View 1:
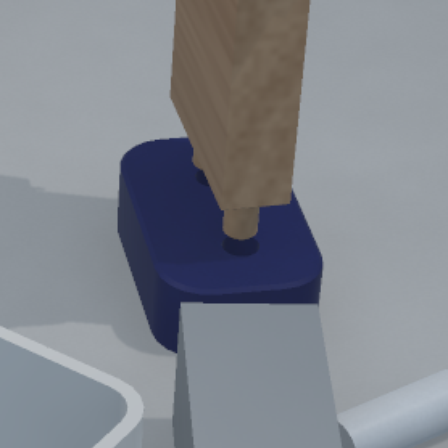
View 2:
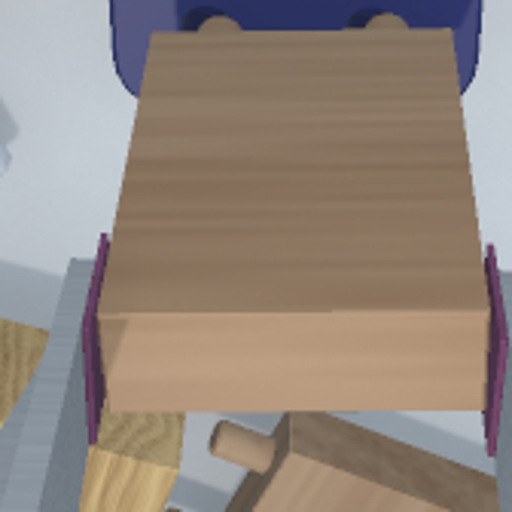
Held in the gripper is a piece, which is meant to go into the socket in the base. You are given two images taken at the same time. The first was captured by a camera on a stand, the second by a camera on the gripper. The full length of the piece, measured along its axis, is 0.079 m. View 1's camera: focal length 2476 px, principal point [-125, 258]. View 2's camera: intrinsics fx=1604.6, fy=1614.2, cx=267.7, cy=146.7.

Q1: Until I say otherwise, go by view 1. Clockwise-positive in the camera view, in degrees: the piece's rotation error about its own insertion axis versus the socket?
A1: -2°
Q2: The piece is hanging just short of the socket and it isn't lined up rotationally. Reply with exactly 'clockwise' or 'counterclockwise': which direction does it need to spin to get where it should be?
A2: clockwise
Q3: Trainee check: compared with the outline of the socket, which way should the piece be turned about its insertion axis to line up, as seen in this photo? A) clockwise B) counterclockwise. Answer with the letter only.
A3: A
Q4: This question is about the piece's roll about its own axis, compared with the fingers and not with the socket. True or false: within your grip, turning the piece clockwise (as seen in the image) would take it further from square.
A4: False
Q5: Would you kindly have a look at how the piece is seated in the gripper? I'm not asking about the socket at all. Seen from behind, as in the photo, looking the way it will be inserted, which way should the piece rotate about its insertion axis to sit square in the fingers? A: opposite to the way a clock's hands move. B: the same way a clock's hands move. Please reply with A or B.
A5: B
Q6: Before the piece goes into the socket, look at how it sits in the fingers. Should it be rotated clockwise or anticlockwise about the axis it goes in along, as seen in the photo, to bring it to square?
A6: It should be rotated clockwise.
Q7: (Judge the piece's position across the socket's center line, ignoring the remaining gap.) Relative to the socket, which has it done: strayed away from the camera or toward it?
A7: away
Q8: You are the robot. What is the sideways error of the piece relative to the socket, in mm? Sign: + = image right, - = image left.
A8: -0.8 mm
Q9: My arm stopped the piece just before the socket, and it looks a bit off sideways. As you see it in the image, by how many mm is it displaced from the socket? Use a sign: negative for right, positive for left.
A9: +0.8 mm
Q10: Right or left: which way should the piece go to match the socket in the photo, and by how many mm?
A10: Right, 0.8 mm
